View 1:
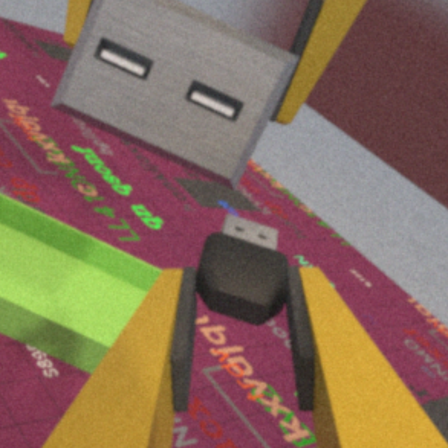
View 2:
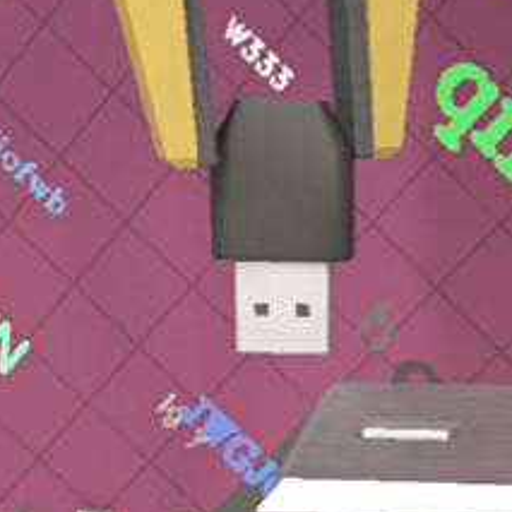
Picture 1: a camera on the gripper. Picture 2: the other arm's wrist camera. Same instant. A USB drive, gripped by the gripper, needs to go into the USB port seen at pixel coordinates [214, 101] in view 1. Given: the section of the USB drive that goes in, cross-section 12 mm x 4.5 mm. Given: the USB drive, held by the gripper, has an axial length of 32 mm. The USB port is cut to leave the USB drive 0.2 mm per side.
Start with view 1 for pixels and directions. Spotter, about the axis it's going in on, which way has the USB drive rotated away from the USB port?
Counterclockwise

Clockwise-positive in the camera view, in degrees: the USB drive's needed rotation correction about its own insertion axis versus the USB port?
7°

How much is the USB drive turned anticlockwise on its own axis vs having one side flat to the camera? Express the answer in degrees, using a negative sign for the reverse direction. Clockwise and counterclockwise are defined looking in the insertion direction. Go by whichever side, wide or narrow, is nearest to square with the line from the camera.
-11

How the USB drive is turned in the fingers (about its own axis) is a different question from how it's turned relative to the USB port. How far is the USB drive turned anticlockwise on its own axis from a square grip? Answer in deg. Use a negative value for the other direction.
-19

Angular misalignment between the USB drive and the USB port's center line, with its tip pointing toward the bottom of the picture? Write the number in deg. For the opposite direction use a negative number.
-11

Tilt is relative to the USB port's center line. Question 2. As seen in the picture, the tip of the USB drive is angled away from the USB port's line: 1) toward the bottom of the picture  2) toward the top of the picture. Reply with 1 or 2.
2

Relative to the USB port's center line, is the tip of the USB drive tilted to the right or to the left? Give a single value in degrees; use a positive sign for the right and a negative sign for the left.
6

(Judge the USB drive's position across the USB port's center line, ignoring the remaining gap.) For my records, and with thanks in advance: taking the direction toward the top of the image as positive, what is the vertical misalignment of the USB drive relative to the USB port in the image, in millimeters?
-29 mm

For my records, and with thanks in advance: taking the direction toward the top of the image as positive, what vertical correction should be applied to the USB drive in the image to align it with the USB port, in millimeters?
+29 mm

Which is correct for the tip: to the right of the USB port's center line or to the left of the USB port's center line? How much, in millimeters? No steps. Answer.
right, 8 mm

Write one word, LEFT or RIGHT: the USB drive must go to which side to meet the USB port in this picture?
LEFT

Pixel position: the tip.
(249, 229)

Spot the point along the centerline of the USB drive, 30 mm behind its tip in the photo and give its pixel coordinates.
(238, 302)

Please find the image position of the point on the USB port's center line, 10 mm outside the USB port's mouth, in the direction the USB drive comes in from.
(213, 106)

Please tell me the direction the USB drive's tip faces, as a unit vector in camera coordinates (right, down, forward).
[0.12, -0.40, 0.91]

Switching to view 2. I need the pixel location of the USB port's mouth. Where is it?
(403, 429)

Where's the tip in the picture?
(285, 351)

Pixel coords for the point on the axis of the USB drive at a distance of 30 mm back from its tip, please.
(281, 116)

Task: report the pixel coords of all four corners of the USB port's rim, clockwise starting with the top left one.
(353, 419), (460, 422), (456, 439), (345, 436)

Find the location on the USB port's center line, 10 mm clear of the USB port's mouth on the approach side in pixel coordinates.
(400, 345)

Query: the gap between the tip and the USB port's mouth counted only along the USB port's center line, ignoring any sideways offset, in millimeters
1 mm

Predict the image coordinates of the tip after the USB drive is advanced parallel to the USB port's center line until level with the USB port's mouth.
(285, 356)

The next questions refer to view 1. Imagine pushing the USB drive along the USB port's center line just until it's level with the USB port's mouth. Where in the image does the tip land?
(249, 228)

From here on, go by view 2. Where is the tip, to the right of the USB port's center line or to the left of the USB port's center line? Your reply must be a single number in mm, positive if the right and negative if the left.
-14

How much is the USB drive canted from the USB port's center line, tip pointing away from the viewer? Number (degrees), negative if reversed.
-12

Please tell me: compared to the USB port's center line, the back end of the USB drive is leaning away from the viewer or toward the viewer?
away

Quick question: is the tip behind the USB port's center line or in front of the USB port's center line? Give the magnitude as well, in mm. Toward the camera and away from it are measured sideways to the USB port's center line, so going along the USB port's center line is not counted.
behind, 27 mm

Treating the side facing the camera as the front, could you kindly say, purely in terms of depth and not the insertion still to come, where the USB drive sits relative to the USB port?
Behind it
